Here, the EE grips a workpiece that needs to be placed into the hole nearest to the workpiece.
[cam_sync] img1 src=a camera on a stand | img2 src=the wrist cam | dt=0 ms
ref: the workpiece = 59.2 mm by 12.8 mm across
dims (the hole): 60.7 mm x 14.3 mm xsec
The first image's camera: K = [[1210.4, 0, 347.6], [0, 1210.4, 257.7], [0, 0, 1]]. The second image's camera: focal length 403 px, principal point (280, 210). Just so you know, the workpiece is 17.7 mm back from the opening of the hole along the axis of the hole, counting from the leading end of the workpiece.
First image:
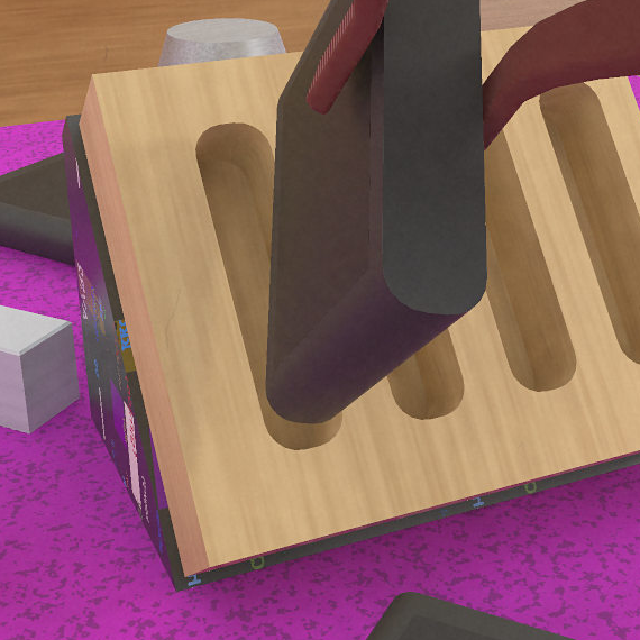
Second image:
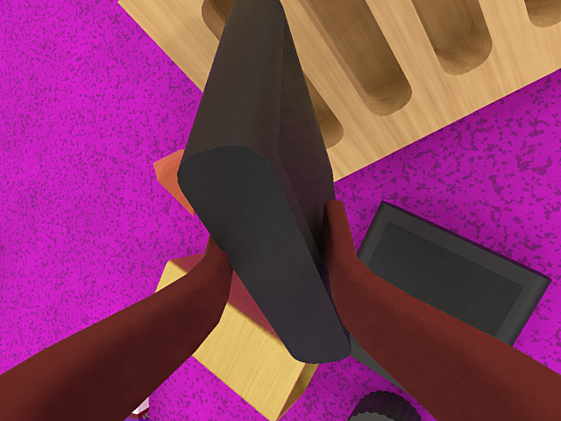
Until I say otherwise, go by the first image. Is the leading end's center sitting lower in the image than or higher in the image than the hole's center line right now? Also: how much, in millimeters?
higher, 0.7 mm
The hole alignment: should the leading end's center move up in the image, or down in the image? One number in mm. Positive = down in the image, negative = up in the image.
0.7
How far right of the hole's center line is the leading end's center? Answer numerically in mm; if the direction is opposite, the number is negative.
2.5
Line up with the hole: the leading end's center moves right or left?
left
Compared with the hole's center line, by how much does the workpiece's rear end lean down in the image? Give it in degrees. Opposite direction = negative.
-1
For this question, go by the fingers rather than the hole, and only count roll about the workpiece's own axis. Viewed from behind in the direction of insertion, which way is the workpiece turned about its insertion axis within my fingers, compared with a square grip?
Anticlockwise
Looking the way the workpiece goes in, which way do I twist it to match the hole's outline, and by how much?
Counterclockwise, 18°
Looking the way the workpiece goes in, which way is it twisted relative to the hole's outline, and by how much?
Clockwise, 18°
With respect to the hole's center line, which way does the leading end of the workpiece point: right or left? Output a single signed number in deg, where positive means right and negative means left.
1
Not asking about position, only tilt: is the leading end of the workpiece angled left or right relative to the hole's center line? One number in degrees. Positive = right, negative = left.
1
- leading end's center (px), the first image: (309, 245)
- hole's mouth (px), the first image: (267, 280)
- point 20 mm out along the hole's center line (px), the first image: (298, 243)
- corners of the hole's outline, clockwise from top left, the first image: (188, 128), (263, 118), (350, 438), (273, 457)
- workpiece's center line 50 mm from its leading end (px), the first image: (413, 108)
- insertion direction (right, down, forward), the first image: [-0.31, 0.31, 0.90]
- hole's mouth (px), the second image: (280, 80)
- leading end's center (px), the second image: (288, 107)
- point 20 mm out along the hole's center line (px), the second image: (280, 117)
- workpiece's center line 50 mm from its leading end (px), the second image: (285, 253)
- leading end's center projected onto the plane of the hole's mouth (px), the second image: (287, 75)
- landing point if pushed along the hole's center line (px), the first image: (281, 277)
